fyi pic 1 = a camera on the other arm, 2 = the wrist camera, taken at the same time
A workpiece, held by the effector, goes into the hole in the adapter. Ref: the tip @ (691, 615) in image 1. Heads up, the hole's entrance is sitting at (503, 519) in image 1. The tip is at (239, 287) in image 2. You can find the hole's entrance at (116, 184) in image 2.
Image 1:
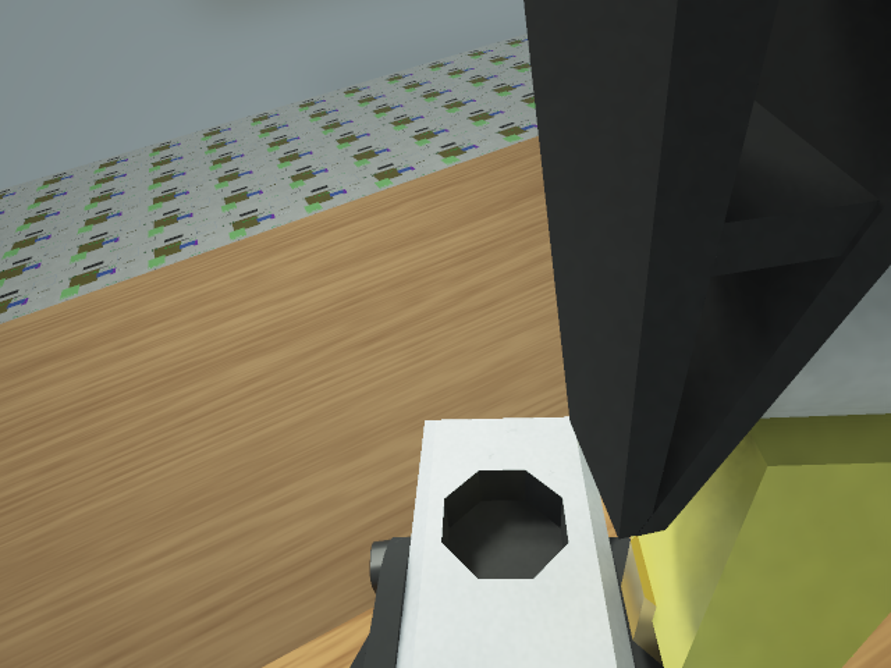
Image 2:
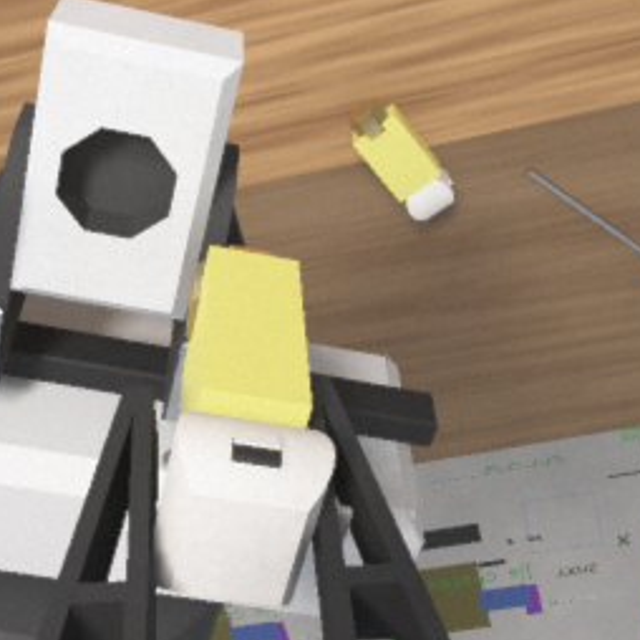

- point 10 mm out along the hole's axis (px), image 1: (501, 472)
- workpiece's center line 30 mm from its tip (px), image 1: (762, 435)
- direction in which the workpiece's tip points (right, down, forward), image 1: [0.10, 0.78, 0.61]
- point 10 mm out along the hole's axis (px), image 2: (108, 216)
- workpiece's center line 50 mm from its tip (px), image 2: (238, 535)
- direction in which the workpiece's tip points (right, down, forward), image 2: [-0.02, -0.45, 0.89]
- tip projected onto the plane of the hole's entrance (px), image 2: (239, 286)
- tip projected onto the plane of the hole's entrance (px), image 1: (690, 617)
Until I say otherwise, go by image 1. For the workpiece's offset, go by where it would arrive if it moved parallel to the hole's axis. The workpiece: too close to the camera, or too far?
Too close
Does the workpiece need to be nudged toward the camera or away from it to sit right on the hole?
Away from it
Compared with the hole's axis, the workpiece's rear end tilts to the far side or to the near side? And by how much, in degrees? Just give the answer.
near side, 1 degree
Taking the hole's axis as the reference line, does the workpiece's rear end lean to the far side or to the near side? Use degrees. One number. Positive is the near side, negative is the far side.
1
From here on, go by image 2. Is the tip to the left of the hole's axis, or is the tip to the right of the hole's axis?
right
